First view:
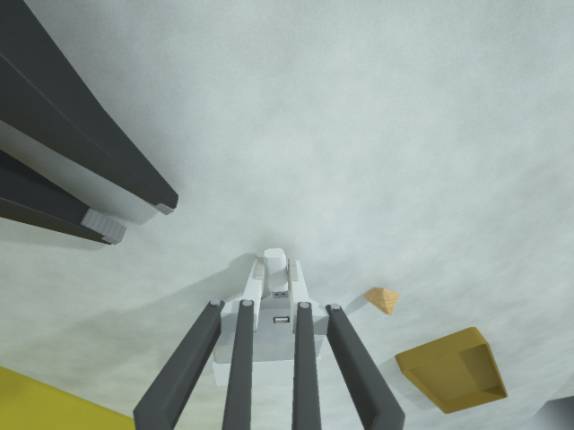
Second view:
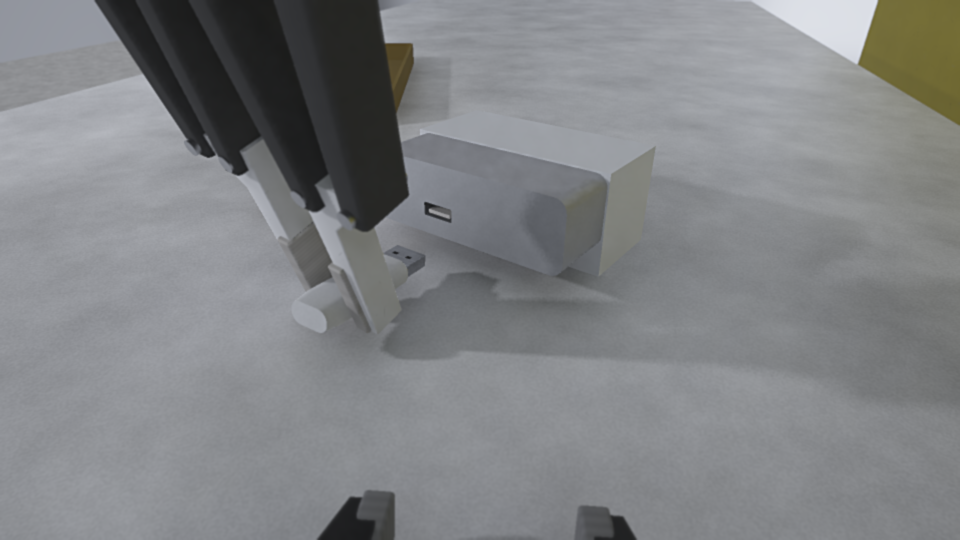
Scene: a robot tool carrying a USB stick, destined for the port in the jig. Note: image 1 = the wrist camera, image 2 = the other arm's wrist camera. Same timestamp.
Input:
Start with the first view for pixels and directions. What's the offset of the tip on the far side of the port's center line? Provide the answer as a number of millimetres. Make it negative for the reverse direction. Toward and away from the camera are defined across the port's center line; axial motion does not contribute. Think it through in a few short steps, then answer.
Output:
The first view: tip at (280, 295), port at (281, 319)
The second view: tip at (411, 255), port at (437, 212)
Let g be the gap along the axis, d the offset away from the first view's camera, and s the offset to the right in the first view
s ≈ -2.2 mm
In the first view it looks 17.0 mm out along the axis: 0.52 g + 0.85 d + 0.01 s = 17.0
In the second view it looks 9.2 mm across the axis (down is positive): 0.74 d - 0.67 s = 9.2
Solving: g = 15.7 mm, d = 10.4 mm
Answer: 10.4
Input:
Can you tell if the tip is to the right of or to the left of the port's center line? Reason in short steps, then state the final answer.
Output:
Tip at (280, 295), port at (281, 319)
Gap along the axis ≈ 15.5 mm
Pushed straight in, it lands at (279, 307)
Its miss has a component of 2.7 px to the left
Scale that way ≈ 1.26 px/mm
Offset = 2.7 / 1.26 = 2.1 mm
Answer: Left
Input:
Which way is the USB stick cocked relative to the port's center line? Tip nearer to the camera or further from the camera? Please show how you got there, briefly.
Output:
Tip at (280, 295)
50 mm back along its center line: (273, 253)
If it were straight, that would be at (284, 247)
The difference has a component of 5.4 px nearer to the camera
At about 1.06 px/mm, that's 5.4 / 1.06 = 5.1 mm
Its rear end leans asin(5.1 / 50) = 6° that way, so its tip points further from the camera
Answer: Further
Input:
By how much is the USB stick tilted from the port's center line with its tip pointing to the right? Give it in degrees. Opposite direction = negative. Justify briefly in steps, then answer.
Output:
Tip at (280, 295)
50 mm back along its center line: (273, 253)
If it were straight, that would be at (284, 247)
The difference has a component of 10.4 px to the left
At about 1.54 px/mm, that's 10.4 / 1.54 = 6.8 mm
Its rear end leans asin(6.8 / 50) = 8° that way, so its tip points to the right
Answer: 8
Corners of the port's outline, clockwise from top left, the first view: (273, 316), (289, 316), (289, 322), (273, 323)
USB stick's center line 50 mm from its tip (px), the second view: (309, 316)
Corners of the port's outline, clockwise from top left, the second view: (424, 201), (451, 209), (451, 223), (424, 214)
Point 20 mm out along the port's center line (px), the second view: (398, 231)
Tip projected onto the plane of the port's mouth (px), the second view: (440, 239)
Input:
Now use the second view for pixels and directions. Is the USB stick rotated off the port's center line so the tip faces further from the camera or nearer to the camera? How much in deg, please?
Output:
Further, 10°
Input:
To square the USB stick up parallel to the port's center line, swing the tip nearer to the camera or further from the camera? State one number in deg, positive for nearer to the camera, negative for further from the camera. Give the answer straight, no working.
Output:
10
